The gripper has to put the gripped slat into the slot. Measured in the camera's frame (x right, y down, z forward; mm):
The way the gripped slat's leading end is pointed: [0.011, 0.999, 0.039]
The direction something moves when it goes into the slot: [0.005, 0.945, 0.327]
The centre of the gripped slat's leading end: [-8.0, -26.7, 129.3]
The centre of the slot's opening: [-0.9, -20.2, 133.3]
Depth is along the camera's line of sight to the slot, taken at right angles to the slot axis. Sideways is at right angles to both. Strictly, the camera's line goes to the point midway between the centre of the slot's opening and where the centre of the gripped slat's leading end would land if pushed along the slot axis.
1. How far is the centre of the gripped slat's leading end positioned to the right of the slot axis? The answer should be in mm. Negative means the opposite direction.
-7.1
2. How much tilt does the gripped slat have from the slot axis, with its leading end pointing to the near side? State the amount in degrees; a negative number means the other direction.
17
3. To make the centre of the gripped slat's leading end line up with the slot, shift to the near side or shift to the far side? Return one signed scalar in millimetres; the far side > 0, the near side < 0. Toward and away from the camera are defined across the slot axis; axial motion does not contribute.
1.4
